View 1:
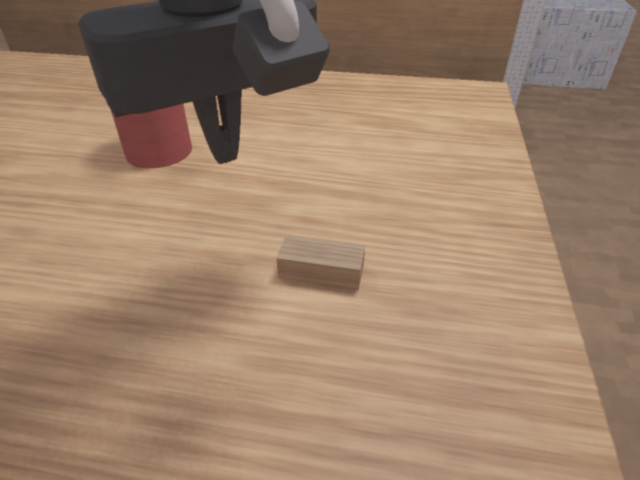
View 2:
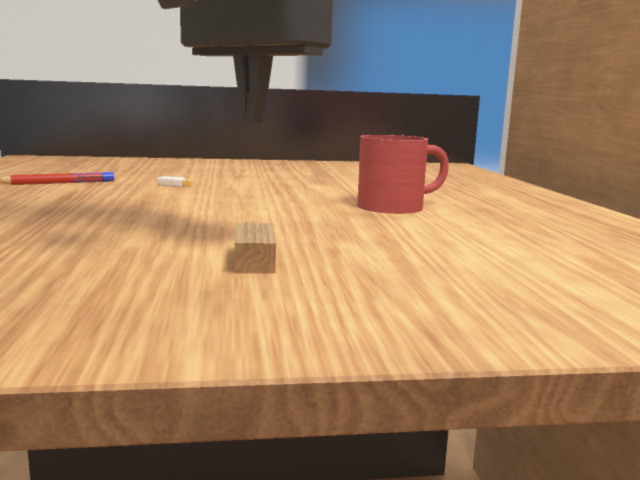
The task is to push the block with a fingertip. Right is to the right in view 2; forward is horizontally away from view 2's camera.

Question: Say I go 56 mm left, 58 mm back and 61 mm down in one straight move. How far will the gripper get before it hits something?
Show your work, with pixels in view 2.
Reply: Path of the gripper's tip: [252, 122] to [169, 207]
Height above the table: 98 mm to 36 mm
Nothing is in the way.
Answer: All the way
